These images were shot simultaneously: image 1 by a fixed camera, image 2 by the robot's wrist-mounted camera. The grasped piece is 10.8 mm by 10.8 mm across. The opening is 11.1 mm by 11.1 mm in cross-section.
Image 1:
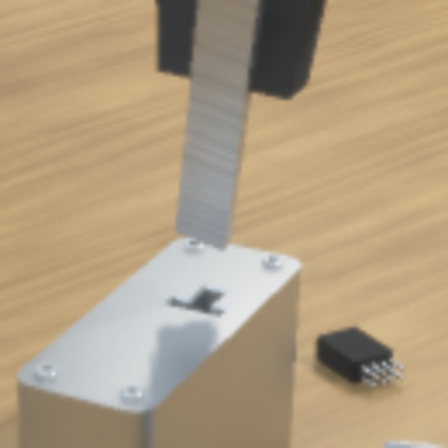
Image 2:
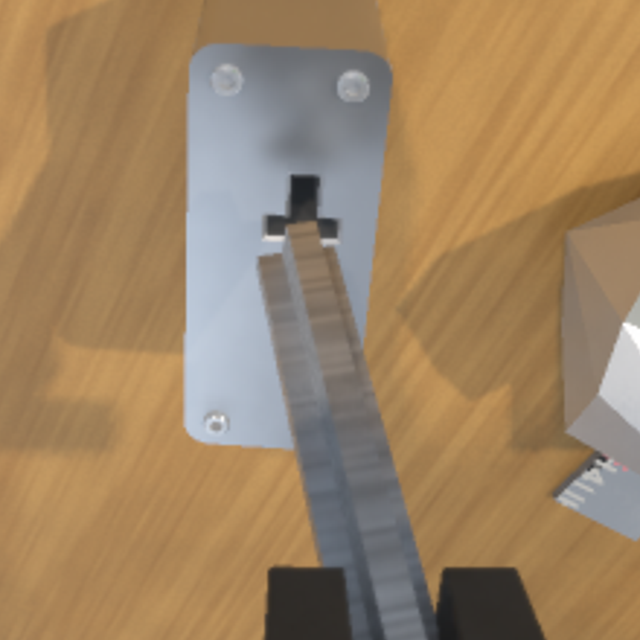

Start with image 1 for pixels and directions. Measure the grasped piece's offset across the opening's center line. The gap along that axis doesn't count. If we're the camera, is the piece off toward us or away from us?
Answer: away from us
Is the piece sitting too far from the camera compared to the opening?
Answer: Yes
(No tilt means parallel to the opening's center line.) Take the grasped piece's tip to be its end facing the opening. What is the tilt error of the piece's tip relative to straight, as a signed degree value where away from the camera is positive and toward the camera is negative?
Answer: +27°
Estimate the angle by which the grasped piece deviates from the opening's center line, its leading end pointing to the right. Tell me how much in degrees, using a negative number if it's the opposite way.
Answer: -3
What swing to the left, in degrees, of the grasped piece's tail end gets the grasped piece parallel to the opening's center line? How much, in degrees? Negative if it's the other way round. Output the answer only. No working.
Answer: 3
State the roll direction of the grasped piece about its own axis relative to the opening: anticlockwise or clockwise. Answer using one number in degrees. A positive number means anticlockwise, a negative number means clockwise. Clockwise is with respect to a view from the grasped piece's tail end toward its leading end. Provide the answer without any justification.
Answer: 1
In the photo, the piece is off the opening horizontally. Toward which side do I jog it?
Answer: The left side
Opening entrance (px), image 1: (204, 298)
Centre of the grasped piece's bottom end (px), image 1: (210, 223)
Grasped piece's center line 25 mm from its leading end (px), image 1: (220, 141)
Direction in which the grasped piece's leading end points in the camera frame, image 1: [0.05, 0.59, 0.80]
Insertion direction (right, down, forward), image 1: [0.04, 0.90, 0.44]
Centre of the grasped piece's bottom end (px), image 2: (297, 243)
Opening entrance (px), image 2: (303, 209)
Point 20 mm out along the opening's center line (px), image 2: (305, 296)
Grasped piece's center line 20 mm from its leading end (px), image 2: (332, 387)
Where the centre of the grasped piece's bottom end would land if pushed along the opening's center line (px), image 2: (297, 183)
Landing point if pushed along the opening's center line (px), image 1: (208, 288)
